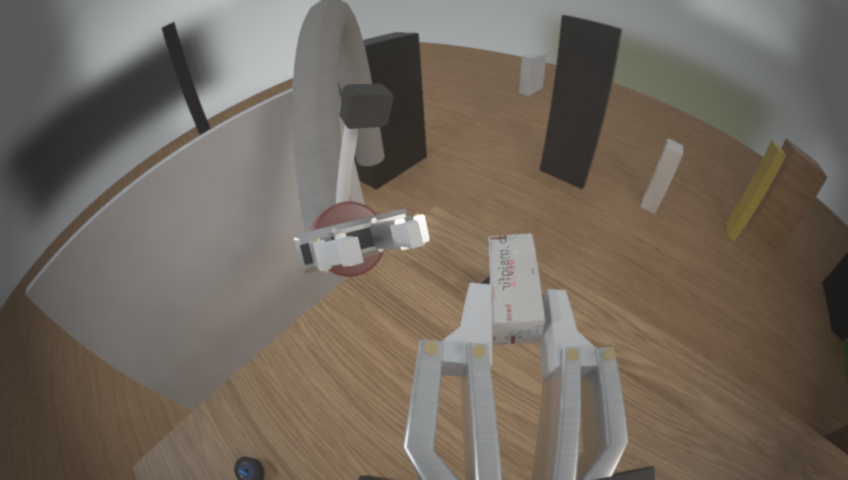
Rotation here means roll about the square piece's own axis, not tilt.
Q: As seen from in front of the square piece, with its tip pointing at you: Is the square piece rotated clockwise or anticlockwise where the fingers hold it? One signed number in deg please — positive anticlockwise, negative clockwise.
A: -14
